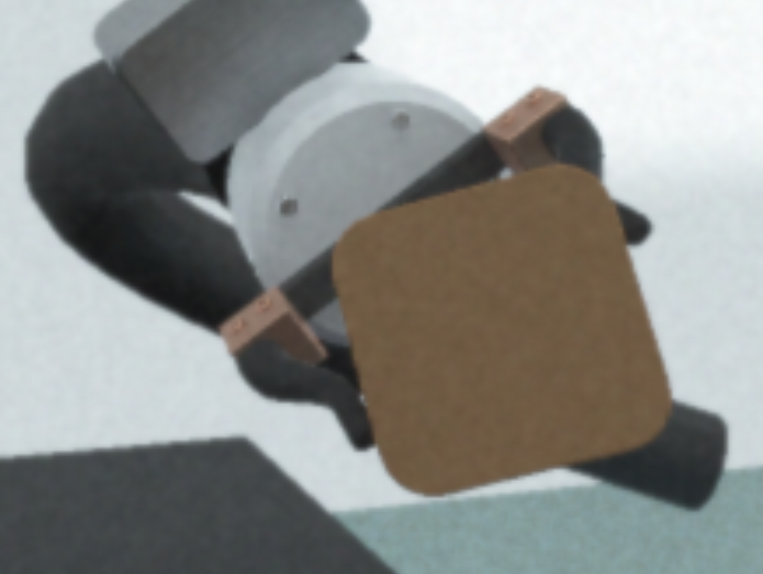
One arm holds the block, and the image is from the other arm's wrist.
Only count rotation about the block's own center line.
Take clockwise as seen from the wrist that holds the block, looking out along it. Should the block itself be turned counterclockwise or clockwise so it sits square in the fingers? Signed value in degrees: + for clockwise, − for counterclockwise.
+23
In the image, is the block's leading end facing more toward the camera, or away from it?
toward
